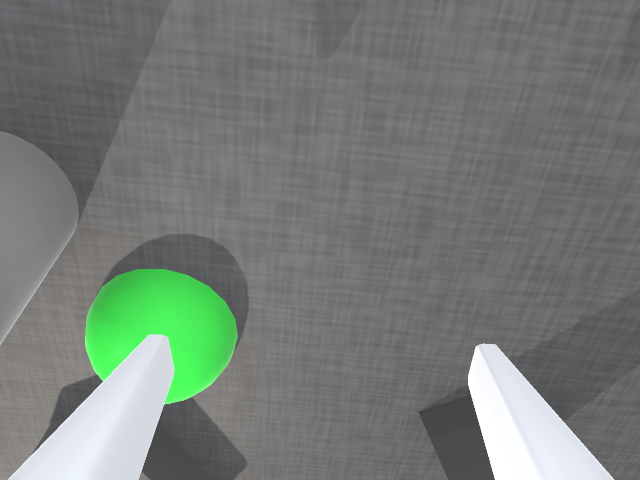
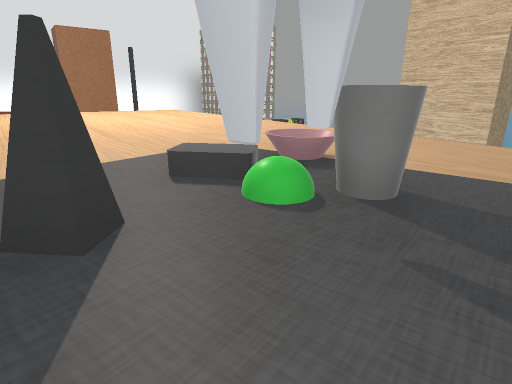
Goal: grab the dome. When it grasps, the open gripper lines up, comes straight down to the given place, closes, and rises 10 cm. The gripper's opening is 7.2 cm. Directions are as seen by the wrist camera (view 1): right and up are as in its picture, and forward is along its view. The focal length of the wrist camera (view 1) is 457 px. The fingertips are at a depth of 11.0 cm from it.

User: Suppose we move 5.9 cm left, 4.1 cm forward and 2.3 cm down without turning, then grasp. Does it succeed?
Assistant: No

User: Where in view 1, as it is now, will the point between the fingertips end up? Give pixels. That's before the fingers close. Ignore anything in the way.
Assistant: (140, 395)

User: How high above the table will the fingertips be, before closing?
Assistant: 3.0 cm

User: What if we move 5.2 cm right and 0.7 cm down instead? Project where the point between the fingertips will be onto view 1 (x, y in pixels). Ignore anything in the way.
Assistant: (538, 385)

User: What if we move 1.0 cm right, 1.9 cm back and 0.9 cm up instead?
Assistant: (369, 339)
